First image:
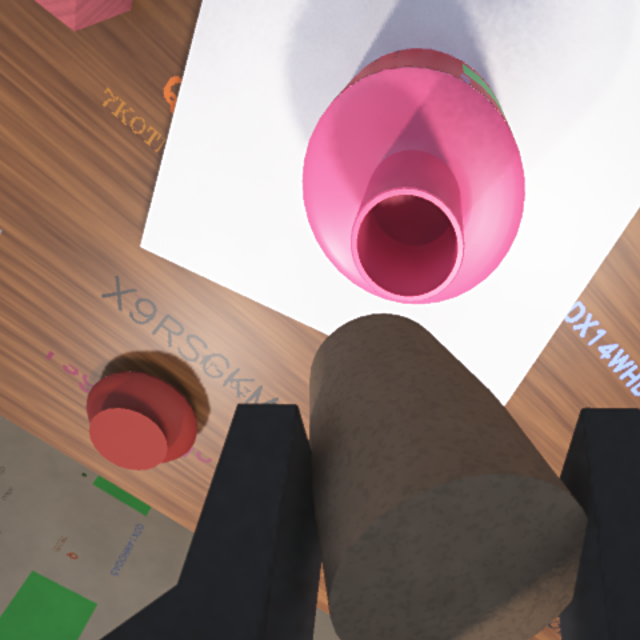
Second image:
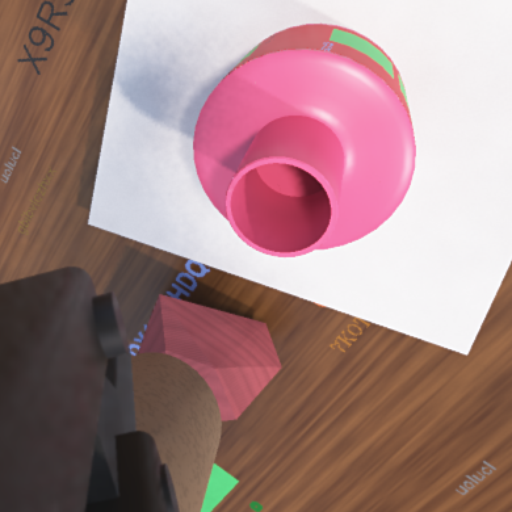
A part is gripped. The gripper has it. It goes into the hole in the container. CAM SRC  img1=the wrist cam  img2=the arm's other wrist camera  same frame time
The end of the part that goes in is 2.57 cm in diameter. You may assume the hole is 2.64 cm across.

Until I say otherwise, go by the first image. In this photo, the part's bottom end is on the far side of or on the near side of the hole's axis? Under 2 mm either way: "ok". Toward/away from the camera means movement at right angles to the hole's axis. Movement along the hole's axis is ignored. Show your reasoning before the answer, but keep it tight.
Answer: The first image: tip at (378,377), hole at (407,247)
The second image: tip at (160,413), hole at (279,208)
Let g be the gap along the axis, d the offset away from the first image's camera, and s the offset to the right in the first image
s ≈ -1.7 mm
In the first image it looks 18.6 mm out along the axis: 0.31 g + 0.95 d + 0.01 s = 18.6
In the second image it looks 38.2 mm out along the axis: 0.4 g - 0.29 d - 0.87 s = 38.2
Solving: g = 85.7 mm, d = -8.4 mm
So: near side
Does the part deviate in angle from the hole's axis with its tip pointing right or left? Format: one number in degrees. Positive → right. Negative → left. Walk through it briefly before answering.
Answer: Tip at (378,377)
30 mm back along its center line: (432,503)
If it were straight, that would be at (357,506)
The difference has a component of 73.4 px right
At about 8.86 px/mm, that's 73.4 / 8.86 = 8.3 mm
Its tail end leans asin(8.3 / 30) = 16° that way, so its tip points left
So: -16
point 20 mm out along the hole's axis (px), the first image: (403,275)
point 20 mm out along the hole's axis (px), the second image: (269,239)
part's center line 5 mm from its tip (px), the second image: (150,425)
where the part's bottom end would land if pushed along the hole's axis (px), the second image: (247,213)
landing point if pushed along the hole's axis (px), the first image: (405,212)
